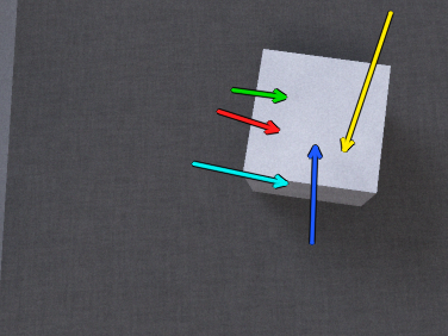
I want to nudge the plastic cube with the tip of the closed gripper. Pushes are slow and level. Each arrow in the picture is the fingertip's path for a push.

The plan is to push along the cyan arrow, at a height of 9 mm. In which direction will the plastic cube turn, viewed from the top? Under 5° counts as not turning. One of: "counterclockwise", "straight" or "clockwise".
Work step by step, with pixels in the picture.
The push goes from (193, 163) to (285, 183).
In the picture, it goes mostly right.
The center of mass is at (315, 134). Projected to the push's height, it's at (314, 142).
The push's line passes below the center of mass.
Pushing right, below the center of mass, turns it counterclockwise.
Answer: counterclockwise
